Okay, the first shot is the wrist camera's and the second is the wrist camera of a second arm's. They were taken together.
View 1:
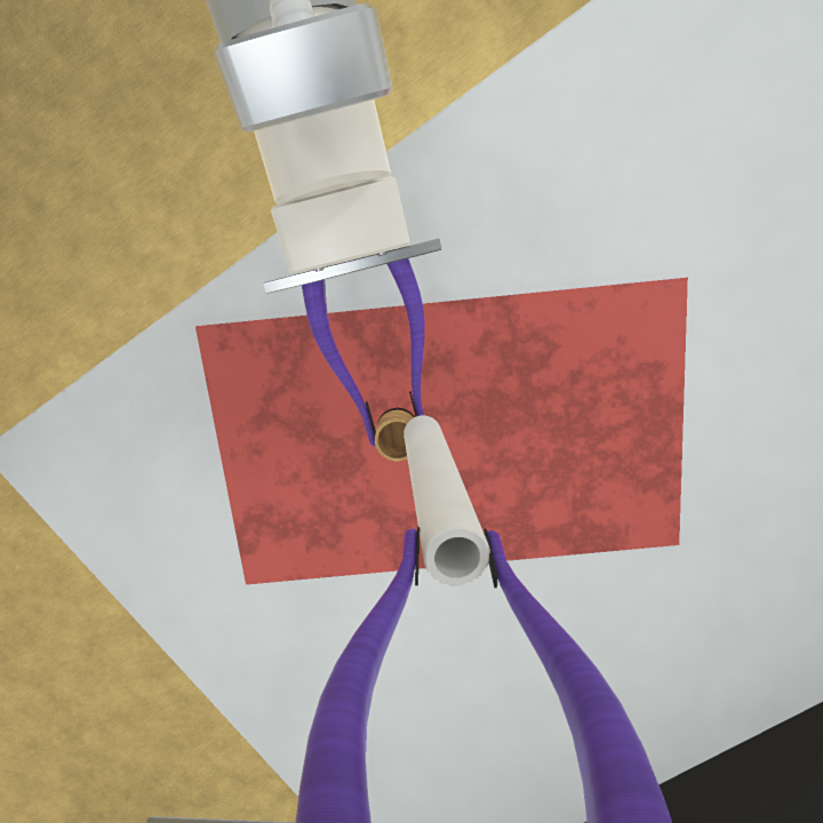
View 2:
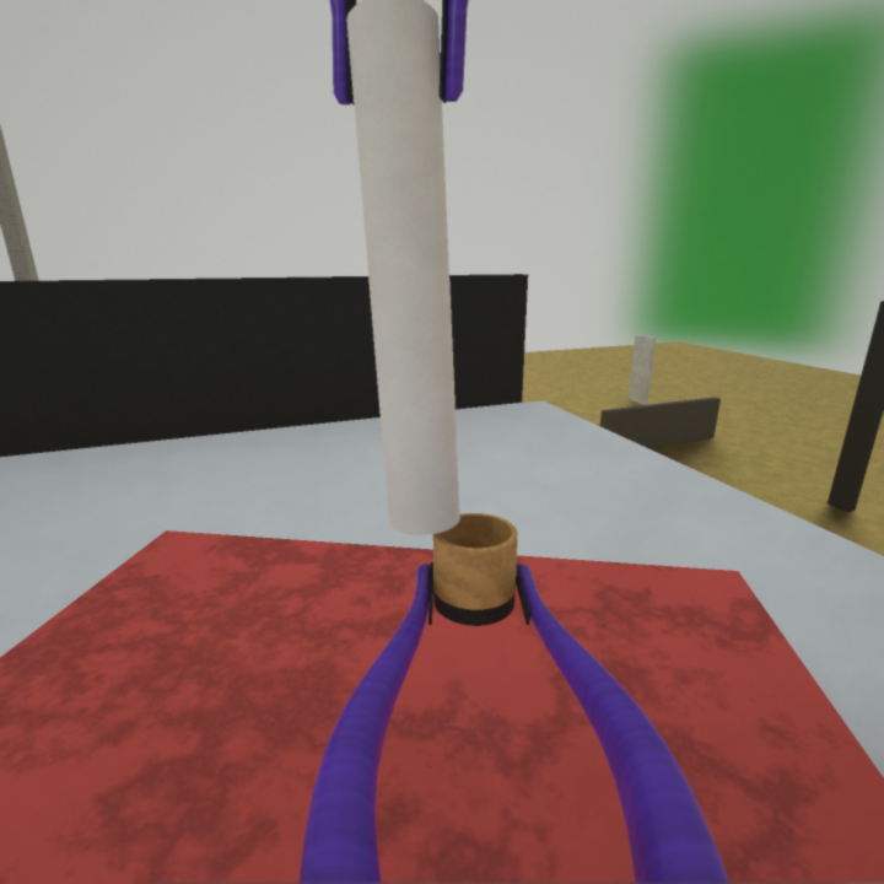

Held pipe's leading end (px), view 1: (422, 433)
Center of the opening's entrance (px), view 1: (397, 440)
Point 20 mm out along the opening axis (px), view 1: (396, 452)
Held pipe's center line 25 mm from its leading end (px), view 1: (426, 448)
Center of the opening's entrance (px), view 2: (475, 530)
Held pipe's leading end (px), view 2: (424, 519)
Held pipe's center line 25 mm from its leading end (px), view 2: (419, 438)
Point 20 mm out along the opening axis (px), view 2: (476, 468)
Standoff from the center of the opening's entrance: 4.7 mm
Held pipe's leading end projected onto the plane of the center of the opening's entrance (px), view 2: (424, 533)
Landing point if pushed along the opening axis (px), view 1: (422, 431)
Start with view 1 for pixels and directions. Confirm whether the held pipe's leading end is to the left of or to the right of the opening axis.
Right
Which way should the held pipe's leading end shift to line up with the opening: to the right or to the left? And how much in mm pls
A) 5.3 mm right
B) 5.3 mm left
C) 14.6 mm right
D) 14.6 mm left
D
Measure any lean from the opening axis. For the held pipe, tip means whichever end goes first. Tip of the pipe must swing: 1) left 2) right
2
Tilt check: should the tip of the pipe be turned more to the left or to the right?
right
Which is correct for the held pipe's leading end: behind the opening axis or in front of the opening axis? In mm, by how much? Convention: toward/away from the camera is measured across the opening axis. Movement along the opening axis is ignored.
5.0 mm in front
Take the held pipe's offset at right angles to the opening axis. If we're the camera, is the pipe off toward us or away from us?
toward us
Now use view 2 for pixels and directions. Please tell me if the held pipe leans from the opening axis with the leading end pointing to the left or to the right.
Right
